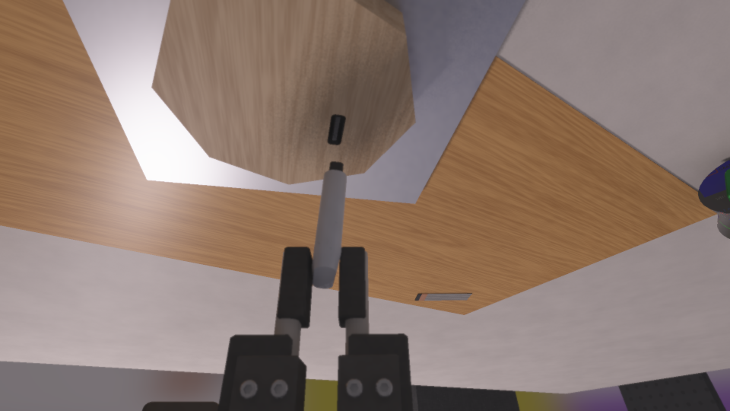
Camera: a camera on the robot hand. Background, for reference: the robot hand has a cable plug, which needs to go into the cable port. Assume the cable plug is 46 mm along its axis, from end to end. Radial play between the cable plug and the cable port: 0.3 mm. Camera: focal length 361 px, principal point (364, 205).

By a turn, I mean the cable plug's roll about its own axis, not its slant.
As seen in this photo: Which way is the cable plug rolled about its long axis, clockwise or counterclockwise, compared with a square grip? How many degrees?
8° clockwise
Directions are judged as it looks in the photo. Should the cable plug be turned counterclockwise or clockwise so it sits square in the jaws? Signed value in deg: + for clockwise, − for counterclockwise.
-8
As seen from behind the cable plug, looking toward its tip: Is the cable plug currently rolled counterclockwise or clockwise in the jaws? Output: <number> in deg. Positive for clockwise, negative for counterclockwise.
8
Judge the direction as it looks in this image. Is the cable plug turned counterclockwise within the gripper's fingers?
No
